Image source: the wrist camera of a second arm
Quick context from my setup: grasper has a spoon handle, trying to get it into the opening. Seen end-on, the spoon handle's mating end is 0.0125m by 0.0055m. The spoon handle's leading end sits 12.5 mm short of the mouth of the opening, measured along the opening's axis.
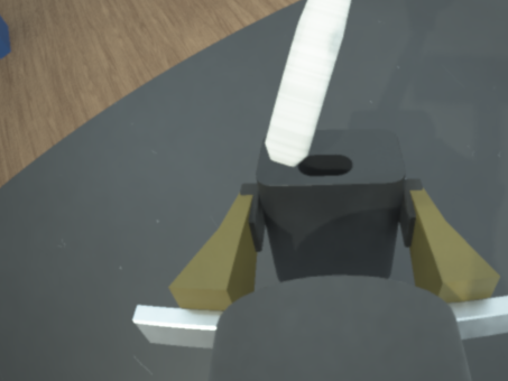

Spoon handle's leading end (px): (283, 161)
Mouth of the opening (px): (325, 165)
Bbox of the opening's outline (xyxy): [298, 154, 352, 176]
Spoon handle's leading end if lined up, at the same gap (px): (324, 133)
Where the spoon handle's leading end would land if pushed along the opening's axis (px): (287, 193)
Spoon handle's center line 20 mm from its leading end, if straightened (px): (276, 100)
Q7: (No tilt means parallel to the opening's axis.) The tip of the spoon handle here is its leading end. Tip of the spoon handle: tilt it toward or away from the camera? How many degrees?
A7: Away, 20°
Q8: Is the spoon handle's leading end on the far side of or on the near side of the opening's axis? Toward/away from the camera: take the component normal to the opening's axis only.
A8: Near side
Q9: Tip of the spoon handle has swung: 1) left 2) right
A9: 1
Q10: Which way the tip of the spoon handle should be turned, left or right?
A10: It should be turned to the right.
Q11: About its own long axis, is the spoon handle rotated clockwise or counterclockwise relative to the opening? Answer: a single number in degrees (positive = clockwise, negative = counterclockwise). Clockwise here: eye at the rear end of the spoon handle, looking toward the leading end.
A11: 10
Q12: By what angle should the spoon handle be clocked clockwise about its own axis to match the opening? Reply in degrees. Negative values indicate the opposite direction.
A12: -10
